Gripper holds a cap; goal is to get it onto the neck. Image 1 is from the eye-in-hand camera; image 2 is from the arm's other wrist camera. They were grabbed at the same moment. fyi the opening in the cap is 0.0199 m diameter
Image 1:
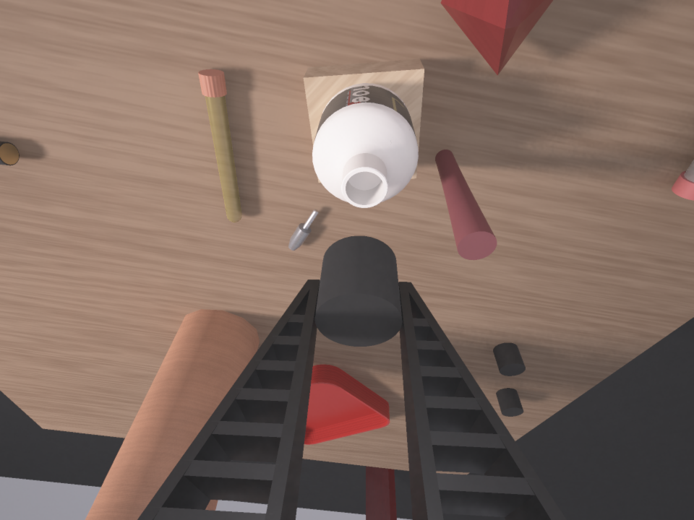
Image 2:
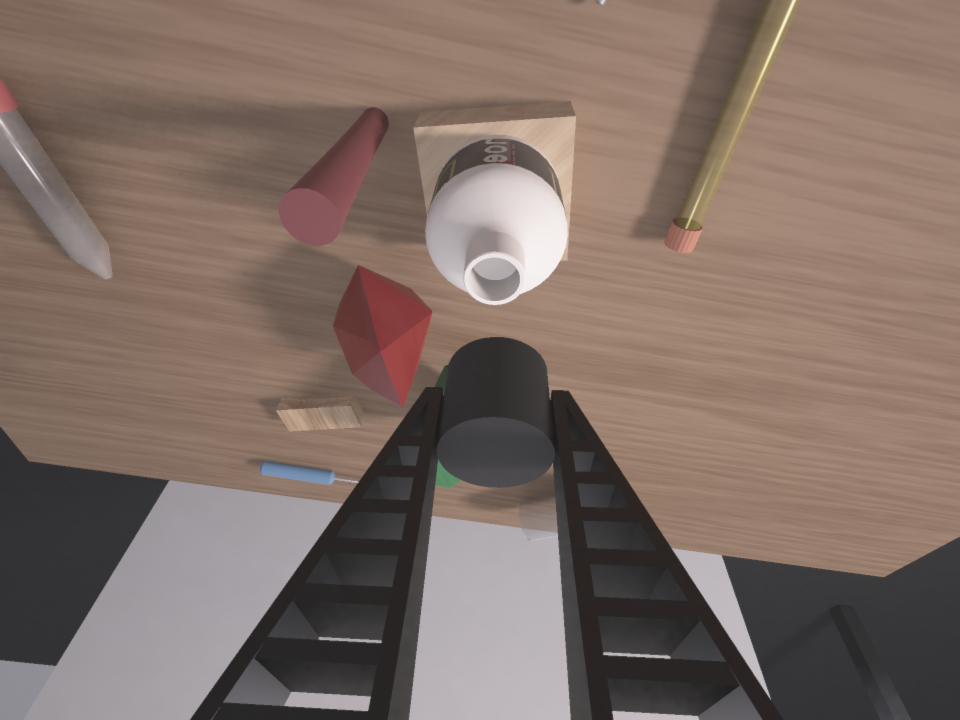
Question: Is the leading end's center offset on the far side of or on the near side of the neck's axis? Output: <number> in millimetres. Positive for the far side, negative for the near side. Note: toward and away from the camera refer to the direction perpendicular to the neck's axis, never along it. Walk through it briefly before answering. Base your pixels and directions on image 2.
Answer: Image 2: leading end at (497, 374), neck at (494, 280)
Image 1: leading end at (359, 263), neck at (364, 188)
Let g be the gap along the axis, d the offset away from image 2's camera, and s the offset to the right in image 2
s ≈ 1.4 mm
In image 2 it looks 21.7 mm out along the axis: 0.55 g + 0.84 d - 0.01 s = 21.7
In image 1 it looks 23.3 mm out along the axis: 0.52 g - 0.86 d - 0.02 s = 23.3
Solving: g = 42.1 mm, d = -1.7 mm
Answer: -1.7
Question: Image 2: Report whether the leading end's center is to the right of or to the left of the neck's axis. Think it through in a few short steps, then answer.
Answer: Leading end at (497, 374), neck at (494, 280)
Gap along the axis ≈ 42.2 mm
Pushed straight on, it lands at (499, 275)
Its miss has a component of 4.7 px right
Scale that way ≈ 3.32 px/mm
Offset = 4.7 / 3.32 = 1.4 mm
Answer: Right
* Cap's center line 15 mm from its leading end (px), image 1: (358, 299)
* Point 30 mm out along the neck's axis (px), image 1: (364, 235)
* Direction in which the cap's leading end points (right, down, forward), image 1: [0.05, -0.67, 0.74]
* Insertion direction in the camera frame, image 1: [0.05, -0.67, 0.74]
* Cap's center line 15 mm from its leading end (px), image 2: (495, 424)
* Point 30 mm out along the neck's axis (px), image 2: (492, 345)
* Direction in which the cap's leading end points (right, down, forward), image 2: [0.05, -0.67, 0.74]
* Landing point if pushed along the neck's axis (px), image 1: (361, 192)
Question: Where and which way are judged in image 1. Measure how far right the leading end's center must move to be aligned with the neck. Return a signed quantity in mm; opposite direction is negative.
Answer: 1.5
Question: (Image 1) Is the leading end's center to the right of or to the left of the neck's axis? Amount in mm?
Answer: Left, 1.5 mm
